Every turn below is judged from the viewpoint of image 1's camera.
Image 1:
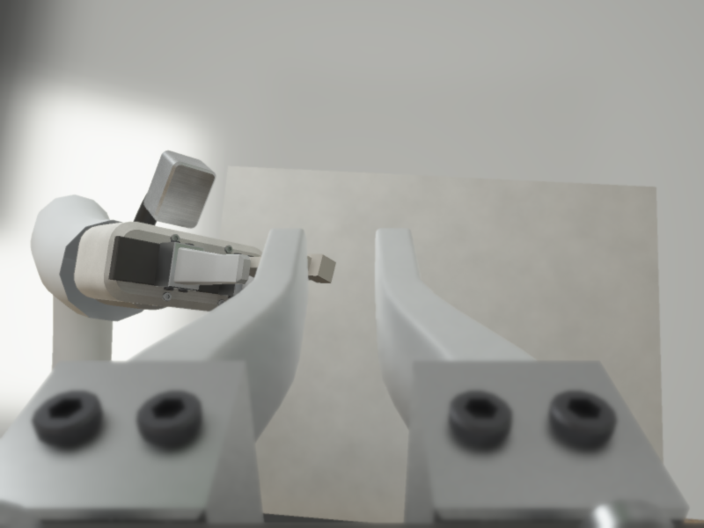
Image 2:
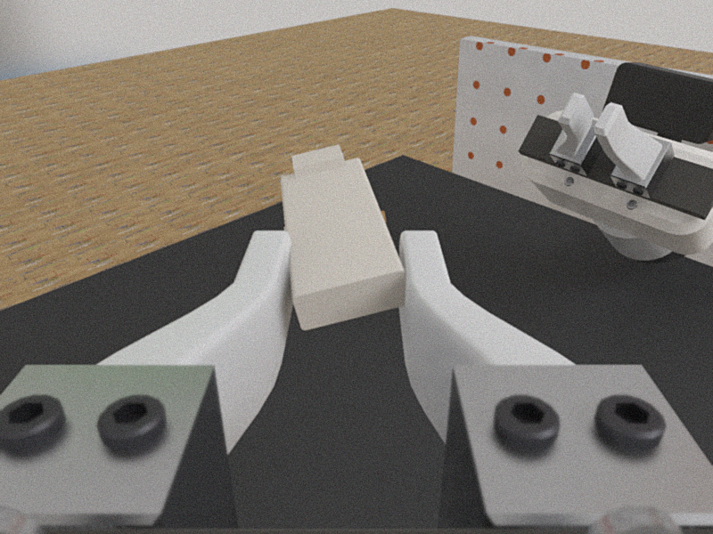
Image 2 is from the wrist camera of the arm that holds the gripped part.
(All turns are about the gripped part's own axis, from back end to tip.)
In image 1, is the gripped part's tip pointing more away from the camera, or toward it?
toward
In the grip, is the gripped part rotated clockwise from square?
yes
